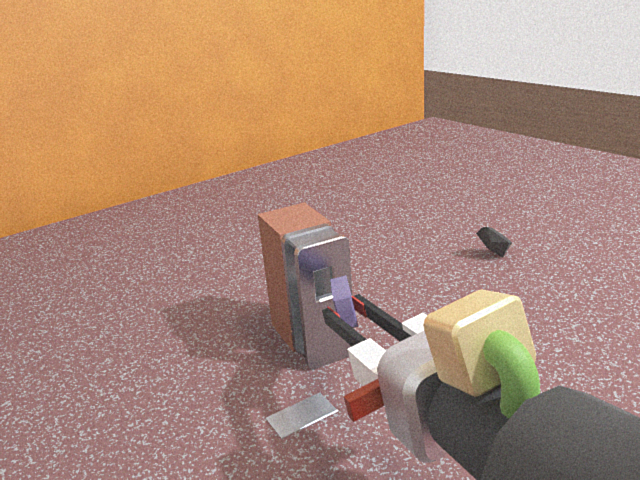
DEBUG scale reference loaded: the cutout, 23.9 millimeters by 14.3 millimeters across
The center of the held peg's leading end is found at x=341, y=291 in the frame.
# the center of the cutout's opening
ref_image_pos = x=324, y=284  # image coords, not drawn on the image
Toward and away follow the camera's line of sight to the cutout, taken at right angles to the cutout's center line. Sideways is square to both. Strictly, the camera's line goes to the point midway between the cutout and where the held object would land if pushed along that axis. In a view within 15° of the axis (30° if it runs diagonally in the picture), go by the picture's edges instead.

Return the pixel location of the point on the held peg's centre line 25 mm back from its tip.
x=343, y=301
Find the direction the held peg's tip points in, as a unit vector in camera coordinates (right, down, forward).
[-0.01, -0.19, 0.98]
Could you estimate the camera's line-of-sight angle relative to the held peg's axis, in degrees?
16
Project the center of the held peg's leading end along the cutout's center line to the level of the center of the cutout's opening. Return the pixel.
x=332, y=282
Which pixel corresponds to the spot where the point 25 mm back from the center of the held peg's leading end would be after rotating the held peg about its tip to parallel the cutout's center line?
x=359, y=307
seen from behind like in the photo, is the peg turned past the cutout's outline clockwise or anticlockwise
anticlockwise
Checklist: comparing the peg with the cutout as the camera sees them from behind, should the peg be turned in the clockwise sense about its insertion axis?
Yes
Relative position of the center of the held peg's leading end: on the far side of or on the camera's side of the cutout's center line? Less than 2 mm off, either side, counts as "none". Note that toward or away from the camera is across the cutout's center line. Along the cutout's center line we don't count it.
Far side
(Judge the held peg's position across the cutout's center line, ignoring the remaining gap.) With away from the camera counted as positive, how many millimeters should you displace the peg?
-4.6 mm
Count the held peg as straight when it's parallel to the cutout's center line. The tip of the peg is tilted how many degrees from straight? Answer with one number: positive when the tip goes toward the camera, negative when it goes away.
-27°
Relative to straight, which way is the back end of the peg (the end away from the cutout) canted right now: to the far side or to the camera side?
Camera side
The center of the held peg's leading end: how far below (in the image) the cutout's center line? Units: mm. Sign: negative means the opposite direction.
-4.8
